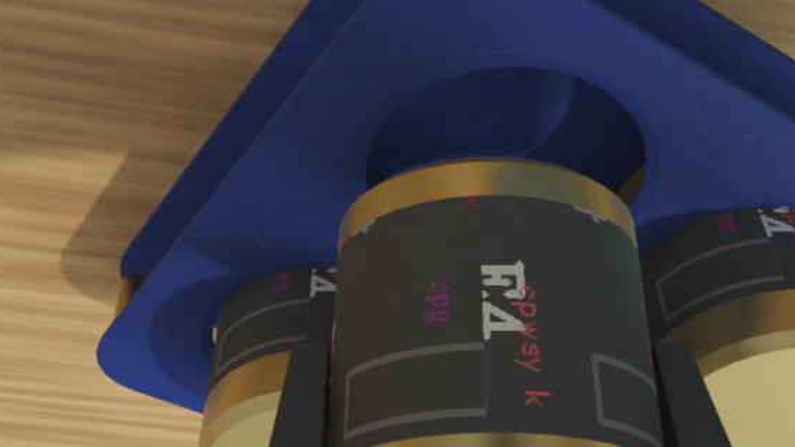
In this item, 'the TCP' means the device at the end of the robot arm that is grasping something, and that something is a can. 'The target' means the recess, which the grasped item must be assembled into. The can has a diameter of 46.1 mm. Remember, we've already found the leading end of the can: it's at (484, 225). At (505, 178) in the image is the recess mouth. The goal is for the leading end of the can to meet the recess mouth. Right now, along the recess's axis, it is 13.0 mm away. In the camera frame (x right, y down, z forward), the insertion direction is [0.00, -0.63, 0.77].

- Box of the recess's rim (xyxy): [365, 70, 646, 269]
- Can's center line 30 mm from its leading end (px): (491, 415)
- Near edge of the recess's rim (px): (495, 71)
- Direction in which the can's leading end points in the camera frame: [0.02, -0.81, 0.59]
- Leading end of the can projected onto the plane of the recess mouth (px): (479, 167)
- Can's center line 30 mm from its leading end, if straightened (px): (500, 391)
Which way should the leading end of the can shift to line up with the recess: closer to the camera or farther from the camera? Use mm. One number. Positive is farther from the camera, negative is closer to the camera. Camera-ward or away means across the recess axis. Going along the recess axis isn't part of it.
+3.2
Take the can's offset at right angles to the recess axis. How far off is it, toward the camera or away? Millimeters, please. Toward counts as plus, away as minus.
+3.2 mm
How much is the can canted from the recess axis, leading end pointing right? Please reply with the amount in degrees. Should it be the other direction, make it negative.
+3
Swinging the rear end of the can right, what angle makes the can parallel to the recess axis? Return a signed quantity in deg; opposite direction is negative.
+3
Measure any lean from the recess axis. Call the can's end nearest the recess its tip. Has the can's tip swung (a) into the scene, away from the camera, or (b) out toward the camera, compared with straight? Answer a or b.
b
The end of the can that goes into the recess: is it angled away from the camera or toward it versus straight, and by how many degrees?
Toward the camera, 14°
